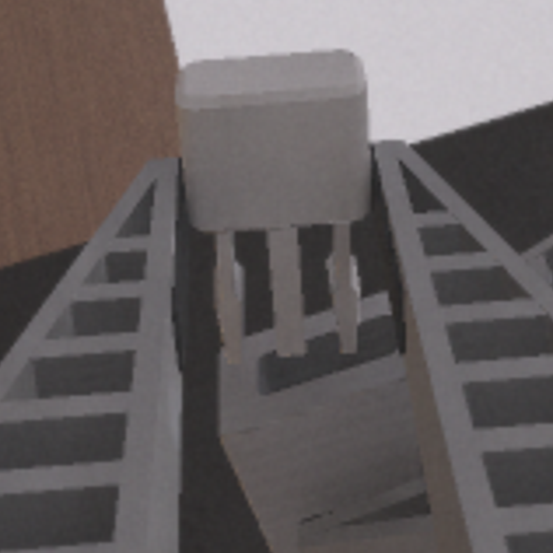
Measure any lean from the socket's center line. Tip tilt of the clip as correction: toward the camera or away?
As correction, the tip should be tilted 8° toward the camera.
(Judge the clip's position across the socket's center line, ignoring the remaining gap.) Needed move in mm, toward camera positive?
2.6 mm
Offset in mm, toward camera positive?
-2.6 mm
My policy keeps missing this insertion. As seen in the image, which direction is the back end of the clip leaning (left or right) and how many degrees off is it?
Right, 14 degrees
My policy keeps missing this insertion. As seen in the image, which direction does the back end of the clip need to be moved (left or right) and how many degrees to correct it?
Left, 14 degrees
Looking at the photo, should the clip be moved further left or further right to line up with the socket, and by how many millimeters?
Further right, 3.4 mm
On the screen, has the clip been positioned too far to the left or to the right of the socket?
It has been positioned too far to the left.
